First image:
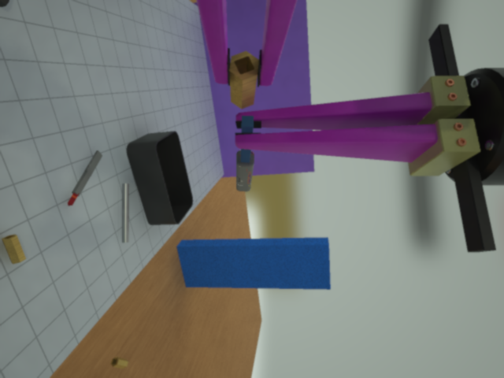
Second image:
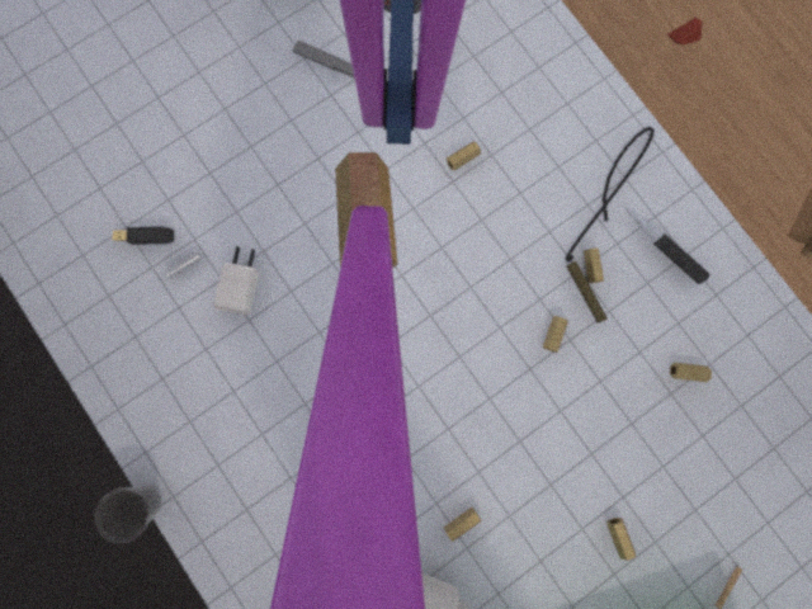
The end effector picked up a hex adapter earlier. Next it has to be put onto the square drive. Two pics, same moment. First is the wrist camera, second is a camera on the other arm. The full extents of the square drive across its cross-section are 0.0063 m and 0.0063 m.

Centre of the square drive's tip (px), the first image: x=247, y=121
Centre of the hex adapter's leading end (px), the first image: x=242, y=97
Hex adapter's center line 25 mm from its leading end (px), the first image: x=244, y=69
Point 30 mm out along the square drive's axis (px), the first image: x=249, y=85
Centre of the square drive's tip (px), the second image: x=398, y=135
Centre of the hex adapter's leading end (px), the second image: x=361, y=167
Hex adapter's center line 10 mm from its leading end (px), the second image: x=364, y=200
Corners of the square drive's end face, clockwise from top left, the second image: x=386, y=126, x=411, y=127, x=410, y=144, x=386, y=143
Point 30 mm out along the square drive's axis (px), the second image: x=395, y=240
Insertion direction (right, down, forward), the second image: [0.02, -0.93, 0.36]
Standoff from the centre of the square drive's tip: 7.8 mm
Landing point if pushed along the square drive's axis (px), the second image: x=363, y=142
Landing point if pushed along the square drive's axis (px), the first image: x=242, y=105
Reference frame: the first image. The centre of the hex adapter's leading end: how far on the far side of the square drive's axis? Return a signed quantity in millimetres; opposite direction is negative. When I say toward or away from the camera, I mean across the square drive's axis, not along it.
9.0
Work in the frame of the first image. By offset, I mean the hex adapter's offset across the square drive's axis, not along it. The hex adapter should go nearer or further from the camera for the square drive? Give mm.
Nearer, 9.0 mm.
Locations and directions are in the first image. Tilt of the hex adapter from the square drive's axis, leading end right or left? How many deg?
Left, 1 deg
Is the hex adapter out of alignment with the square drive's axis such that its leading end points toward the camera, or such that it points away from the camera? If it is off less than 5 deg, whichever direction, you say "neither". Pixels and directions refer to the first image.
Away
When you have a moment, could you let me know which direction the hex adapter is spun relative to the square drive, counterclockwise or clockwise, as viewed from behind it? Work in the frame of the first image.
Counterclockwise
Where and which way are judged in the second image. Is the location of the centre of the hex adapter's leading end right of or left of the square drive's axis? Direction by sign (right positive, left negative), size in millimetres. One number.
-8.9
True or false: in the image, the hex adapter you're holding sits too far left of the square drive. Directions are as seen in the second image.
True
